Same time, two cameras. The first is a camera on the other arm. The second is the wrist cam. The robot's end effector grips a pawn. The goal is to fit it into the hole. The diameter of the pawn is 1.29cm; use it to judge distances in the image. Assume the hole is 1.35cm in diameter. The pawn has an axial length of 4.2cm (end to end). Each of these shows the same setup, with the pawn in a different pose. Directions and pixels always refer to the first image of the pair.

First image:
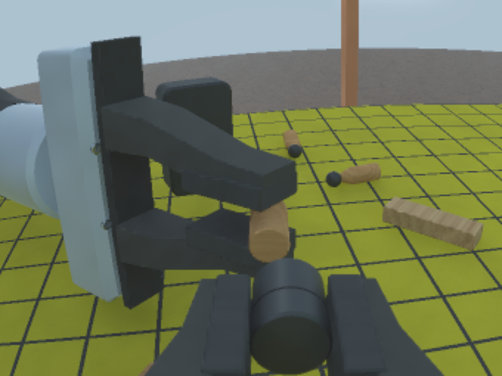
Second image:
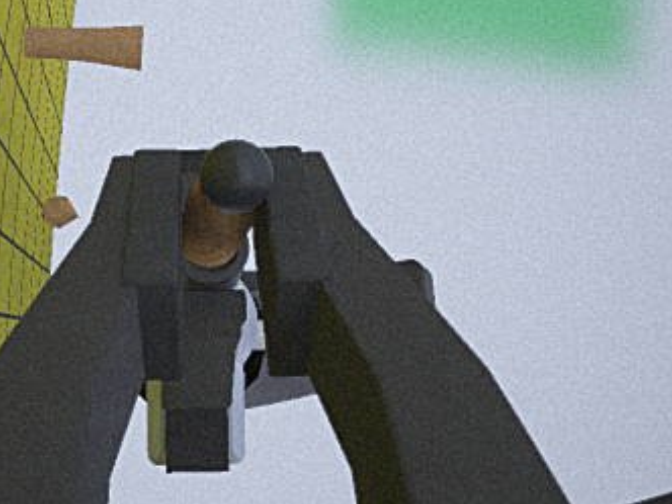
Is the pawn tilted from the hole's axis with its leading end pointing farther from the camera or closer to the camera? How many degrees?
Farther, 4 degrees

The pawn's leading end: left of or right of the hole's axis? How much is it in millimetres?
Left, 5.0 mm

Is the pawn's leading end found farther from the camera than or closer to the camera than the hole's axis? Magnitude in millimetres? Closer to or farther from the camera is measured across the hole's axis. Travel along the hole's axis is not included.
Farther, 1.9 mm

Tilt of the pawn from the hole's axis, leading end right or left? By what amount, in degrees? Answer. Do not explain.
0 degrees

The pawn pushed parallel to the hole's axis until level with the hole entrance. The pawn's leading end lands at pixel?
[269, 294]

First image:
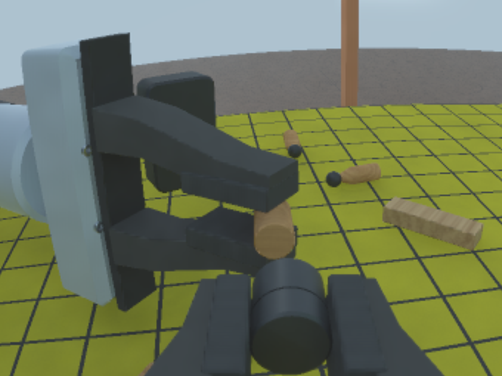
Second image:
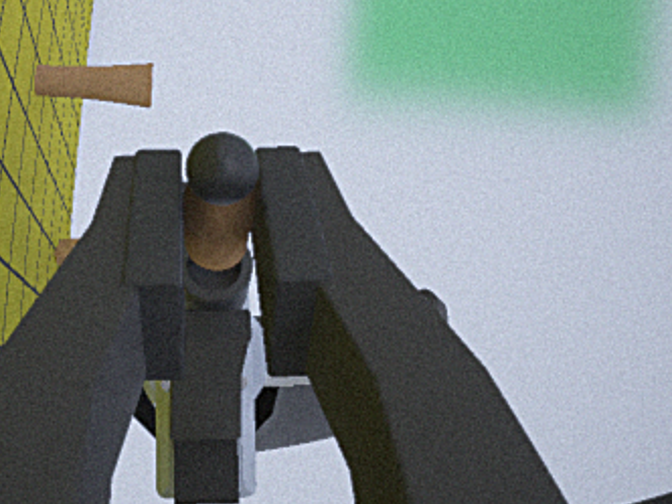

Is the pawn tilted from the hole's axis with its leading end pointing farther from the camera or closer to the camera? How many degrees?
0 degrees

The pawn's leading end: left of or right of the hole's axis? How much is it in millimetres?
Left, 3.3 mm

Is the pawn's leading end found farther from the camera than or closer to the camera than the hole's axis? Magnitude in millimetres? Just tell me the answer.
Farther, 0.1 mm

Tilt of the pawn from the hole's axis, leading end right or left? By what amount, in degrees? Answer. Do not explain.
Right, 2 degrees

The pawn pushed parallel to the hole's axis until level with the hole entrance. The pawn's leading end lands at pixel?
[275, 289]

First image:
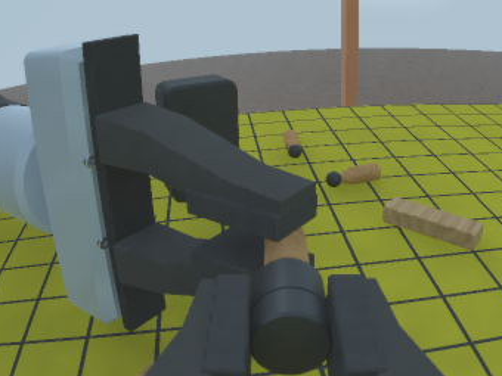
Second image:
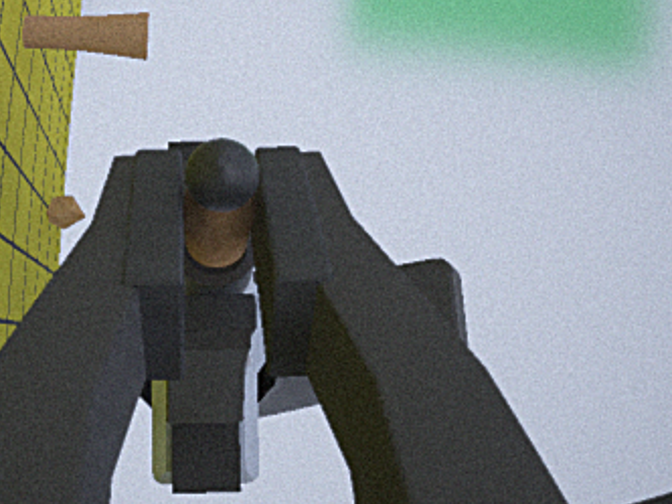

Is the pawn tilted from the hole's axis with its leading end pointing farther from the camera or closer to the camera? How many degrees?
0 degrees

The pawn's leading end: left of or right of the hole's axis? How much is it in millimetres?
0.0 mm

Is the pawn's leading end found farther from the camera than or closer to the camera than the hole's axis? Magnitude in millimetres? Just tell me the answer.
0.0 mm

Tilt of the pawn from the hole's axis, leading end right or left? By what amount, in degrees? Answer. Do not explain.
0 degrees

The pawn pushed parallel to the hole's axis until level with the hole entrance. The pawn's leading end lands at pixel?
[287, 288]

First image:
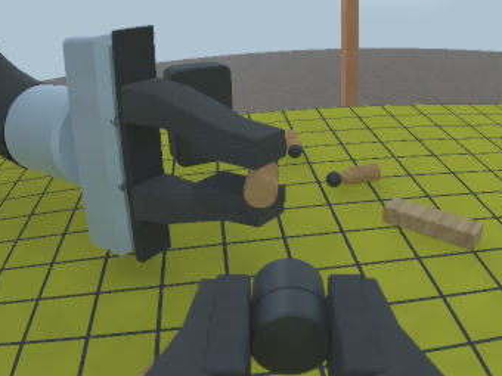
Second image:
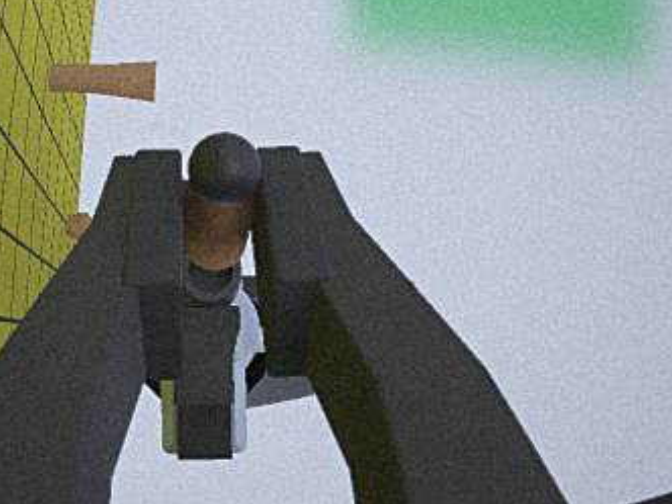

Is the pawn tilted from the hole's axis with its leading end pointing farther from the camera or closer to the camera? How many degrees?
Farther, 1 degree

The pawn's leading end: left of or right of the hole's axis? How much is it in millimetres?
Left, 8.5 mm

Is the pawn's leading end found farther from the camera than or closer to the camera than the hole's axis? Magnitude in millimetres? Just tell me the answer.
Farther, 0.5 mm

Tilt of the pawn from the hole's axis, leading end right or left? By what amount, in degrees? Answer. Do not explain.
Left, 3 degrees

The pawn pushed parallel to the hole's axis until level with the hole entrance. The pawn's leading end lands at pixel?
[255, 290]

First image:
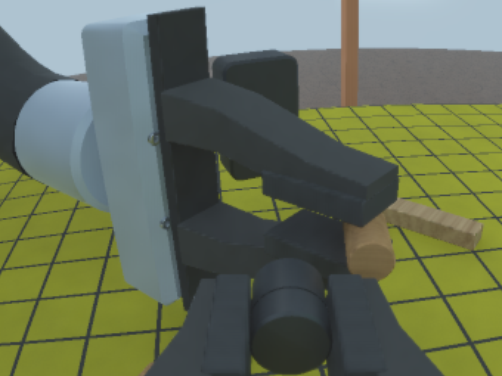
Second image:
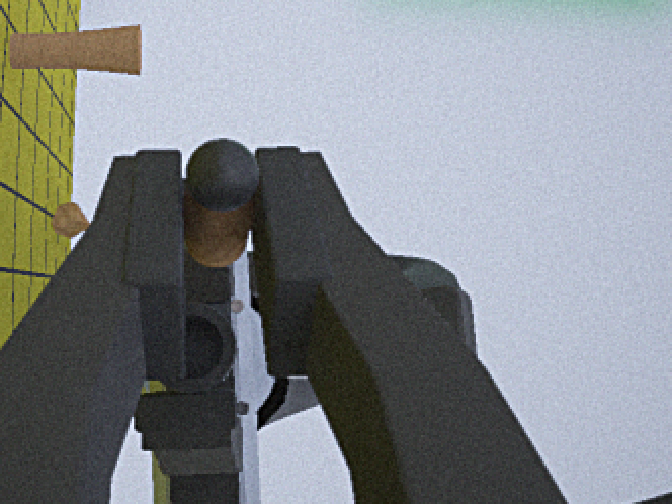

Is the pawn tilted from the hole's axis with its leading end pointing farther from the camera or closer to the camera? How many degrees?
Farther, 2 degrees

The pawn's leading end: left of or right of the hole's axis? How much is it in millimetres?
Right, 23.0 mm

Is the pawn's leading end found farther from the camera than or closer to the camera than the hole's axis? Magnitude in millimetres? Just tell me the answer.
Closer, 1.5 mm

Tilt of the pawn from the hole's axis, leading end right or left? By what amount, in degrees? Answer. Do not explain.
Left, 4 degrees

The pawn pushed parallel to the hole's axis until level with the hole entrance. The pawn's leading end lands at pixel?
[373, 267]
